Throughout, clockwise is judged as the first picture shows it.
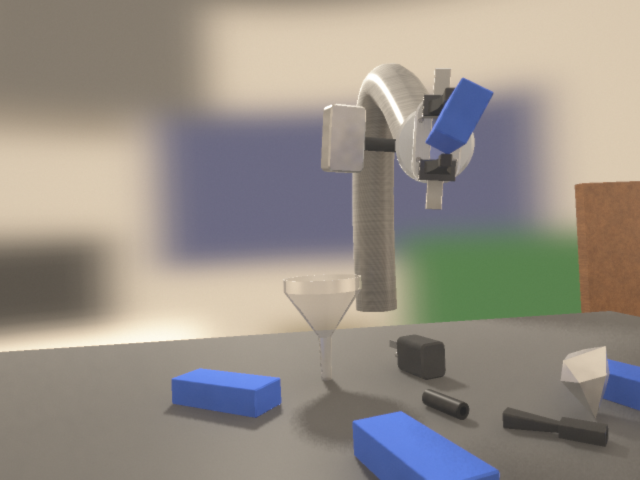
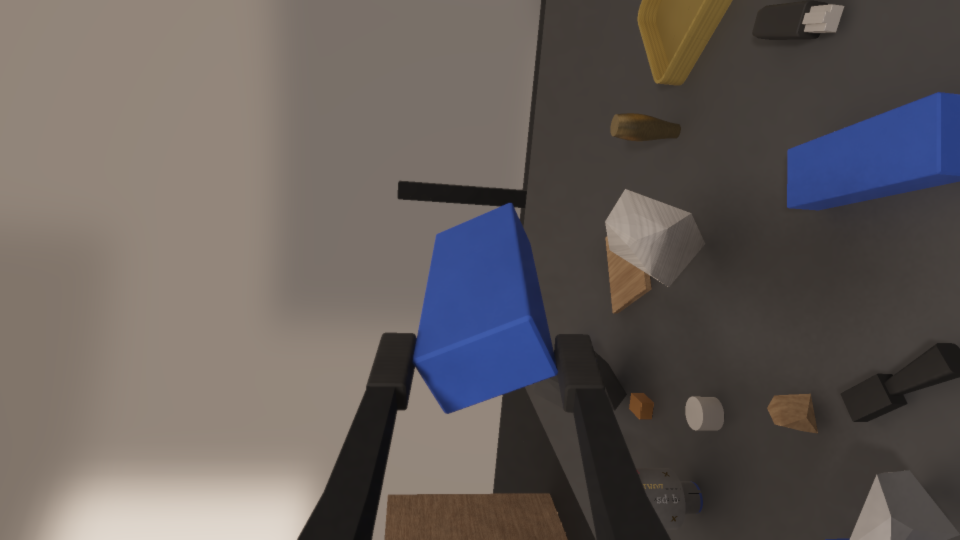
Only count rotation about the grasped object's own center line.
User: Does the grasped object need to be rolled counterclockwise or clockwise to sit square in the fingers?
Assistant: Counterclockwise
